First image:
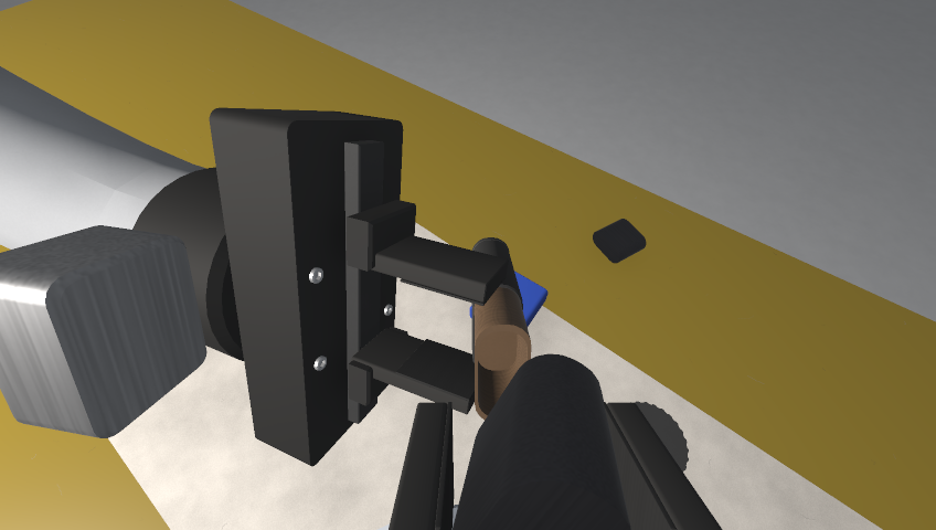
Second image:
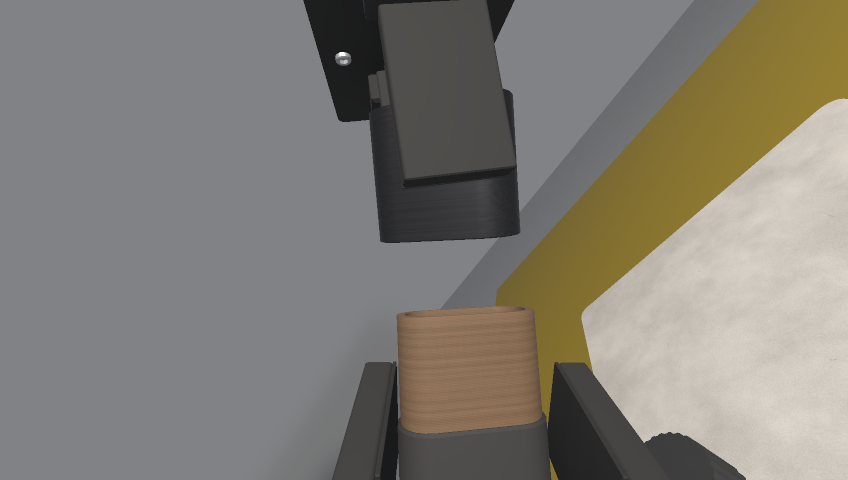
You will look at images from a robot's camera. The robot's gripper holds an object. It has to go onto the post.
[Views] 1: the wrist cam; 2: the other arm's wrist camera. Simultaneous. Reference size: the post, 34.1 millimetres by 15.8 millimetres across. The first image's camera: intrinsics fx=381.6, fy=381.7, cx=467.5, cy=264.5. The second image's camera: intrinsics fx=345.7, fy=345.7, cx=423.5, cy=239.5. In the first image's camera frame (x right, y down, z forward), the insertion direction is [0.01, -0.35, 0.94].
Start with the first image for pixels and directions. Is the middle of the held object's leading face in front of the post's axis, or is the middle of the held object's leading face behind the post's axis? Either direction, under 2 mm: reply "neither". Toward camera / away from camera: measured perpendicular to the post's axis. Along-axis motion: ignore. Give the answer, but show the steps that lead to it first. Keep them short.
The first image: leading end at (534, 420), post at (502, 376)
The second image: leading end at (447, 237), post at (465, 311)
Let g be the gap along the axis, d the offset away from the first image's camera, and s the offset to the right in the first image
s ≈ 6.5 mm
In the first image it looks 10.6 mm out along the axis: 0.6 g + 0.8 d - 0.04 s = 10.6
In the second image it looks 19.9 mm out along the axis: 0.99 g + 0.04 d + 0.09 s = 19.9
Solving: g = 19.6 mm, d = -1.1 mm
Final answer: neither

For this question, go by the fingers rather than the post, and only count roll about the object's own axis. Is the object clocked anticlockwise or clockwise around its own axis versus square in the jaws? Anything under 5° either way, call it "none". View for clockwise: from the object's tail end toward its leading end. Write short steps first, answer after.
Across its leading end, its midline runs from (497, 400) to (571, 441)
Square in the fingers, that would run from (493, 415) to (578, 426)
So it's rolled about 27° clockwise
Final answer: clockwise

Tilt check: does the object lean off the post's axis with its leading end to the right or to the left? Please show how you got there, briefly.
Leading end at (534, 420)
20 mm back along its center line: (530, 492)
If it were straight, that would be at (550, 498)
The difference has a component of 18.8 px to the left
At about 5.35 px/mm, that's 18.8 / 5.35 = 3.5 mm
Its tail end leans asin(3.5 / 20) = 10° that way, so its leading end points to the right
Final answer: right

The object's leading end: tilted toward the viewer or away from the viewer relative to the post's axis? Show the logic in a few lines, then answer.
If it were straight, the object would be seen about 43° from end-on
It's seen about 39° from end-on
Its tail end leans 43 - 39 = 4° toward the viewer, so its leading end points away from the viewer
Final answer: away

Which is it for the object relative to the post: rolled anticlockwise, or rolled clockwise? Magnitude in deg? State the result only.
26° clockwise

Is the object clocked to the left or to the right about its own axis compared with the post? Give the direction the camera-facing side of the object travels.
right

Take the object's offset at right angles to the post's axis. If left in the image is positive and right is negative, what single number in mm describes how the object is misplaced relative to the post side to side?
-6.5 mm
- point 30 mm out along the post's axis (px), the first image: (512, 464)
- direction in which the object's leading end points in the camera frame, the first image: [0.20, -0.29, 0.93]
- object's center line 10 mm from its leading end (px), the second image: (445, 200)
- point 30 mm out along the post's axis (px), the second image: (458, 193)
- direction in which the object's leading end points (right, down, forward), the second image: [0.08, 0.99, 0.09]
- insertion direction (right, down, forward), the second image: [0.05, 0.99, -0.10]
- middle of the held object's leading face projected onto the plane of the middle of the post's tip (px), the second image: (451, 309)
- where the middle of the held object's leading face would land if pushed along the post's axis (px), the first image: (524, 370)
